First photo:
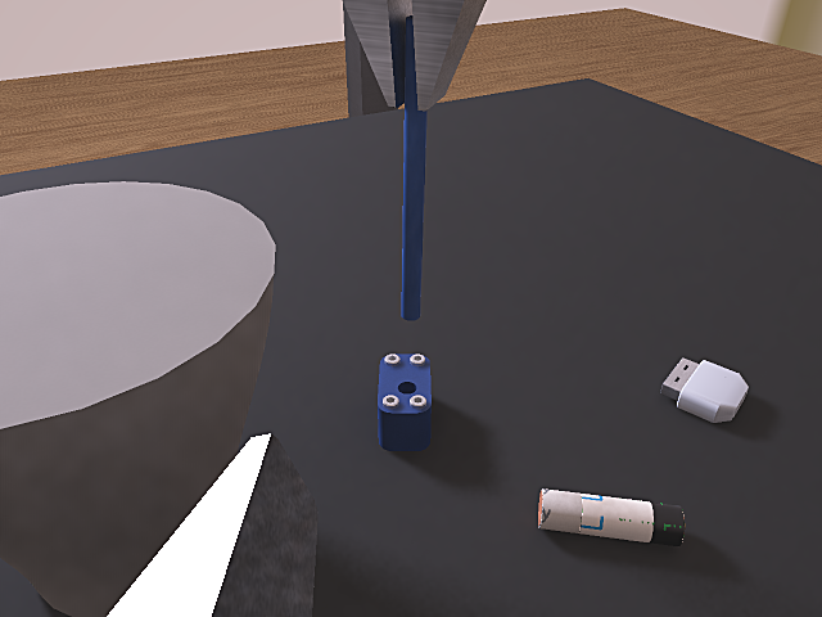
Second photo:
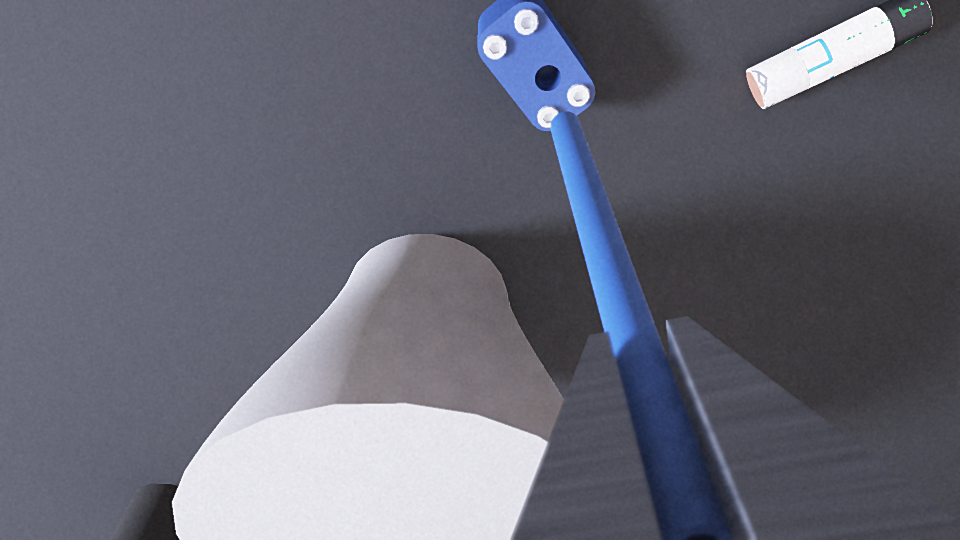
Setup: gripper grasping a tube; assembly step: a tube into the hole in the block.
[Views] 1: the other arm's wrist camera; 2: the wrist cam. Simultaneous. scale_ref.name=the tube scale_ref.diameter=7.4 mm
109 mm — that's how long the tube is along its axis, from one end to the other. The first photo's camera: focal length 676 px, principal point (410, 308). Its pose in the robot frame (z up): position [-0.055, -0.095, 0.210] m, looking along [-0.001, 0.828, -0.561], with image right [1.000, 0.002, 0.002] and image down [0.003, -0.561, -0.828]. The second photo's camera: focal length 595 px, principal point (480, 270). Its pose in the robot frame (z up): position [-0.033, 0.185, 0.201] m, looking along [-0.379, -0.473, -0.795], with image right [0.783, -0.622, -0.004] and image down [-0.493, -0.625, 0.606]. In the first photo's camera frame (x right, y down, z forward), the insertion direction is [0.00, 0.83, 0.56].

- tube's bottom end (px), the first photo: (410, 315)
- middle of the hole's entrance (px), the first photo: (407, 387)
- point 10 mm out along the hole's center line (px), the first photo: (407, 369)
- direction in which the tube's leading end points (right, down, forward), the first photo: [-0.02, 0.82, 0.57]
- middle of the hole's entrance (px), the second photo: (547, 78)
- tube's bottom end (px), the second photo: (564, 125)
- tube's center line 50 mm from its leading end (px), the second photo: (599, 235)
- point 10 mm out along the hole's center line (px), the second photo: (550, 90)
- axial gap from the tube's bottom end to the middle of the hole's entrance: 37 mm
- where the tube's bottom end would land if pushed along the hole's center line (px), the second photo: (551, 74)
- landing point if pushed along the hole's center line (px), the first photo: (410, 387)

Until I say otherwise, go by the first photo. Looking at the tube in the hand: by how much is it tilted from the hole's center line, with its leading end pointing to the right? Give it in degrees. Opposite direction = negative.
-1

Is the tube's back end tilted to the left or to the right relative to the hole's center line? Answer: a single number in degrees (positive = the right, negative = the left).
+1

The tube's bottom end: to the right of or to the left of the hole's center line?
right

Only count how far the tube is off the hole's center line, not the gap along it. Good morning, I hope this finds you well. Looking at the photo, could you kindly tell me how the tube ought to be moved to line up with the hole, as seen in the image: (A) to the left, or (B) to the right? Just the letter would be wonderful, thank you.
A

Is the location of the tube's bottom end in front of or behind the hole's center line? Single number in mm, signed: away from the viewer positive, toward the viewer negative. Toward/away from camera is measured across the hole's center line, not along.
0
